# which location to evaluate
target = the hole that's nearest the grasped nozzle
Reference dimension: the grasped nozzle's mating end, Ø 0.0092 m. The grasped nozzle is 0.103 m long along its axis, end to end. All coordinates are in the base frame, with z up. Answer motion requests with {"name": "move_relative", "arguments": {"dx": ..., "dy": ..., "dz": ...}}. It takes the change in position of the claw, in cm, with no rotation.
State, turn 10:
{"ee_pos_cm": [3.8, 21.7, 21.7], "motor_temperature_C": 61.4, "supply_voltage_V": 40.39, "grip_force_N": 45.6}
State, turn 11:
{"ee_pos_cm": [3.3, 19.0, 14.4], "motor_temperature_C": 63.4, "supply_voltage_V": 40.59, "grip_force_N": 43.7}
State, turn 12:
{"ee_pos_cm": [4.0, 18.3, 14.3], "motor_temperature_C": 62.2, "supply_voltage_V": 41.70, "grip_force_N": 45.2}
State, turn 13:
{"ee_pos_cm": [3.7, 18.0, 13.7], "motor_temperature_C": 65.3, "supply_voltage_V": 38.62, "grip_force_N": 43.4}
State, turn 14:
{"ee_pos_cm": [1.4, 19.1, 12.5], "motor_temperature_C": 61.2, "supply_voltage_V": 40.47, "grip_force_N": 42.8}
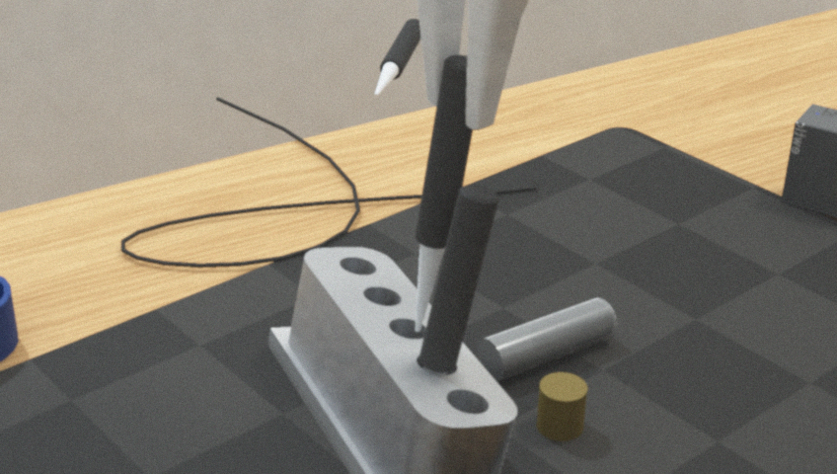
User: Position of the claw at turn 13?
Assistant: [3.7, 18.0, 13.7]
